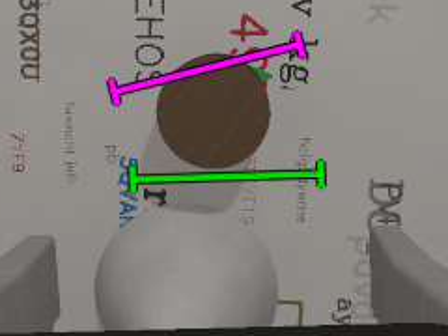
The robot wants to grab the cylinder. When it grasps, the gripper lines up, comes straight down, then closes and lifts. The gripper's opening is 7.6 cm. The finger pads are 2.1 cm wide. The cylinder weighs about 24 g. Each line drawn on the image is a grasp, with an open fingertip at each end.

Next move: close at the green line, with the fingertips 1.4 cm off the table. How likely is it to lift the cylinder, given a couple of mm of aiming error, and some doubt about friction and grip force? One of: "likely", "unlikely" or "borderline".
unlikely
